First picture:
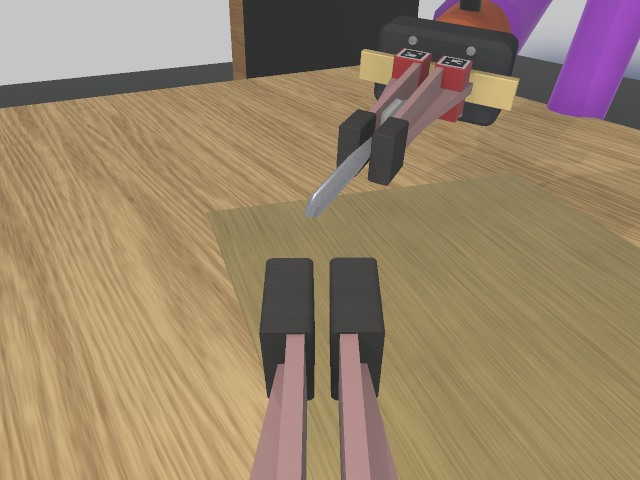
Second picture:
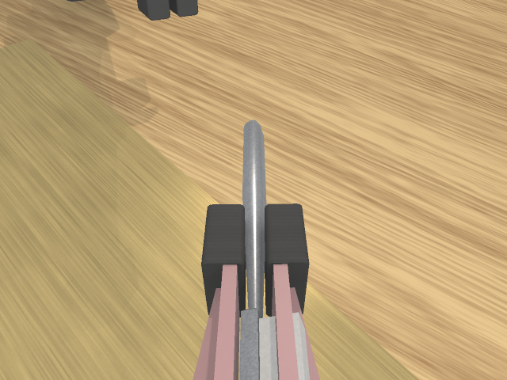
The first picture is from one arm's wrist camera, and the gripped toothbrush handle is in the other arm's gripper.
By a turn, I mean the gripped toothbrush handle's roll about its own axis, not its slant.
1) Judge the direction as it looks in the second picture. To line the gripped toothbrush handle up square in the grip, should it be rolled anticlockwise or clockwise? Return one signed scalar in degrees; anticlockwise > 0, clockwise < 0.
-15
